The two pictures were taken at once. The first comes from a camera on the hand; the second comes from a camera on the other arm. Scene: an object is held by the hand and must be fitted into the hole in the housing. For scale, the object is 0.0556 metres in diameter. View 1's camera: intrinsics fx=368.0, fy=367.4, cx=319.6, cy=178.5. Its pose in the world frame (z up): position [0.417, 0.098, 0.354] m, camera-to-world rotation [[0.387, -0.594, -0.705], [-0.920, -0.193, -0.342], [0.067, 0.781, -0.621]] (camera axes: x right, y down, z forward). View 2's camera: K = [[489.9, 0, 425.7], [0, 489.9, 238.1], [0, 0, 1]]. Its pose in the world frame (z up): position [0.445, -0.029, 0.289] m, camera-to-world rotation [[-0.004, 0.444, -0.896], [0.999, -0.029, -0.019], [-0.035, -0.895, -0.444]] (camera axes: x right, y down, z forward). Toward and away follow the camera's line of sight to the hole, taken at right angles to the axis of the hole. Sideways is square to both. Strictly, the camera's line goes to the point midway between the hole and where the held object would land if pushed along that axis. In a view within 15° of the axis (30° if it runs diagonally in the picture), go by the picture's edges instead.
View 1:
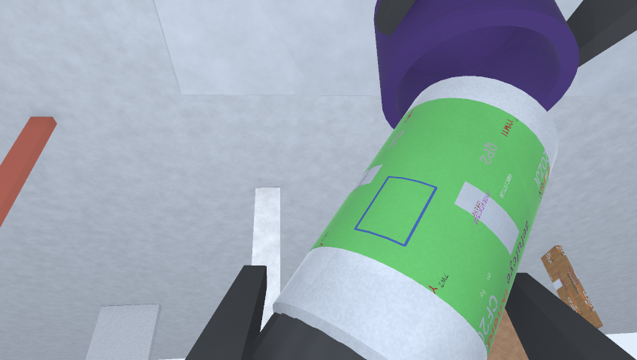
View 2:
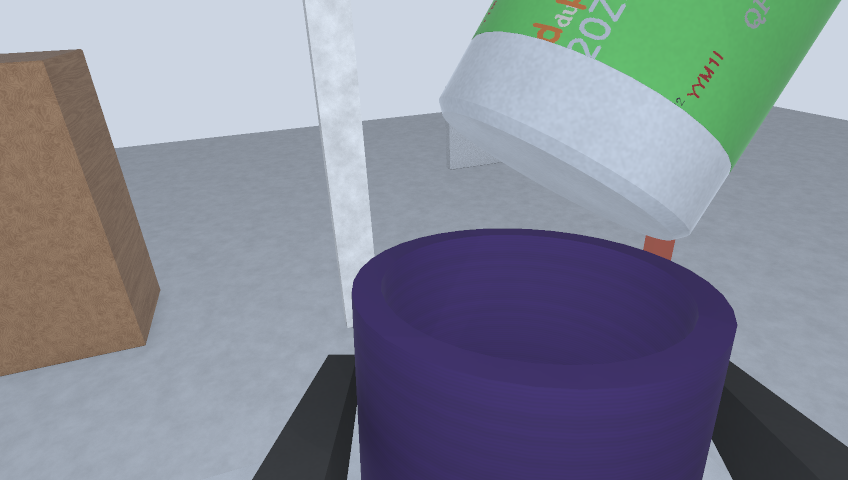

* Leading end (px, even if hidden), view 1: [477, 134]
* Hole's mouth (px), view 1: [473, 92]
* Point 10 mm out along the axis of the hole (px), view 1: [478, 110]
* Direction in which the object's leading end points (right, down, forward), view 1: [0.53, -0.70, 0.48]
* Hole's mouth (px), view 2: [530, 281]
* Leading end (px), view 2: [551, 176]
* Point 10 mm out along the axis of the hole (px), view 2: [533, 237]
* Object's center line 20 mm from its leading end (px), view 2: [603, 89]
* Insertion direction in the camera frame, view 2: [0.00, 0.95, 0.32]
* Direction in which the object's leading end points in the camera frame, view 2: [-0.49, 0.86, 0.11]
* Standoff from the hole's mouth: 22.8 mm
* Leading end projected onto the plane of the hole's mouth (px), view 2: [542, 279]
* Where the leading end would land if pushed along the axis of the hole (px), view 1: [465, 92]

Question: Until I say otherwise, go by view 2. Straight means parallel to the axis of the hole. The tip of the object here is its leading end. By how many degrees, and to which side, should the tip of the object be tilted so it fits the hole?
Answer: 26.1° to the right

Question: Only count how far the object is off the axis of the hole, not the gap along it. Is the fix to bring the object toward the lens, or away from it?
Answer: Toward the lens, 1.8 mm.

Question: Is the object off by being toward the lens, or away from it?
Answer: Away from the lens, 1.8 mm.

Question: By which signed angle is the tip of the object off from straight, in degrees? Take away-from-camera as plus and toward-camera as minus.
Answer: -18.1°

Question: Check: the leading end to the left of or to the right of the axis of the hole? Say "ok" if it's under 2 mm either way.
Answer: Right

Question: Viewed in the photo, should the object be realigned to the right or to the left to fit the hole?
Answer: Left

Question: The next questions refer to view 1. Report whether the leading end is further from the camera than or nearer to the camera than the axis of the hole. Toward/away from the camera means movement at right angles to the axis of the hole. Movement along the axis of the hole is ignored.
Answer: Nearer

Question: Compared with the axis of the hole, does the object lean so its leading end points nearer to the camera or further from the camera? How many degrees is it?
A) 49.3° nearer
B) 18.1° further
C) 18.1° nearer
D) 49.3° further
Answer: B

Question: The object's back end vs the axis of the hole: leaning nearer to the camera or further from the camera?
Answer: Nearer
